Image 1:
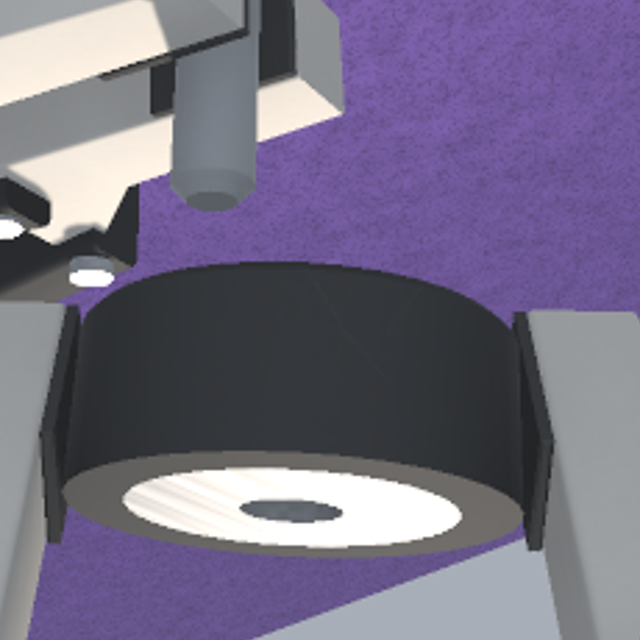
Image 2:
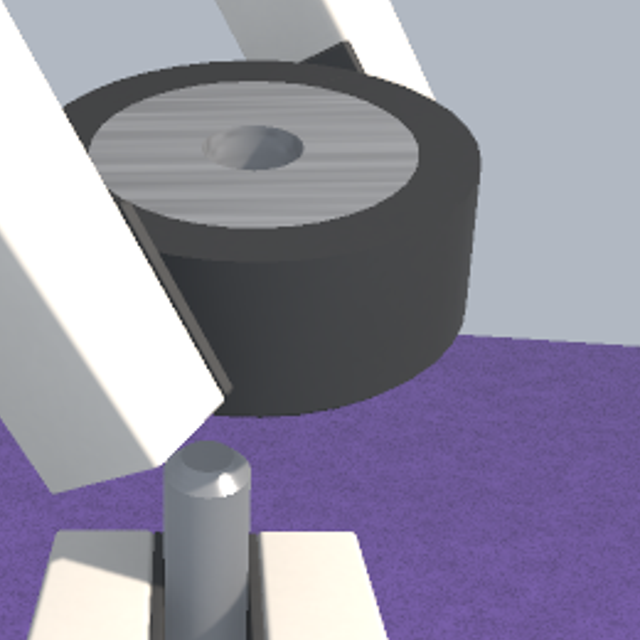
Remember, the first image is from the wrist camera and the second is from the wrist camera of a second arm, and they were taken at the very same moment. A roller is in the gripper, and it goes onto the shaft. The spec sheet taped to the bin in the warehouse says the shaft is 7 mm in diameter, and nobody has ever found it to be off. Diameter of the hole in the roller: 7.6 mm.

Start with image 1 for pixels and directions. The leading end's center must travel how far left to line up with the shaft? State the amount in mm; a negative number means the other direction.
7.1
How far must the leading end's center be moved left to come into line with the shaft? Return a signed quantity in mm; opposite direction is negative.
7.1
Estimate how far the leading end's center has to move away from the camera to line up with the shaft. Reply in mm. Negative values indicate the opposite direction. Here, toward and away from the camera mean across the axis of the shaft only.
0.2
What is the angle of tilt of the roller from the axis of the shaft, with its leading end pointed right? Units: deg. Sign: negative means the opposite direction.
2
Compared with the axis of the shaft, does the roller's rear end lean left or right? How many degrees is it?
Left, 2°
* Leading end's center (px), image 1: [299, 336]
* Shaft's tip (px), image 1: [212, 201]
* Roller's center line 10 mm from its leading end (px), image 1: [293, 469]
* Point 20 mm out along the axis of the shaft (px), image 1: [202, 453]
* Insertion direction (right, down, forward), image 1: [0.01, -0.86, 0.51]
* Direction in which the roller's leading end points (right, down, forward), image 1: [0.05, -0.86, 0.51]
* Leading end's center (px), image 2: [251, 295]
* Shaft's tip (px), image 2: [207, 456]
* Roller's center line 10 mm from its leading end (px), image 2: [252, 183]
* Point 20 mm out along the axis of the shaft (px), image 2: [209, 231]
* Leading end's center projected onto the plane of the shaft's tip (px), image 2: [248, 410]
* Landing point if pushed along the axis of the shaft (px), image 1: [300, 202]
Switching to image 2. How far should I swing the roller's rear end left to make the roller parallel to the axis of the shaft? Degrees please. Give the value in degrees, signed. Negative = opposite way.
-1
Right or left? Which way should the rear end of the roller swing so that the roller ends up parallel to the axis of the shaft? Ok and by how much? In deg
Right, 1°
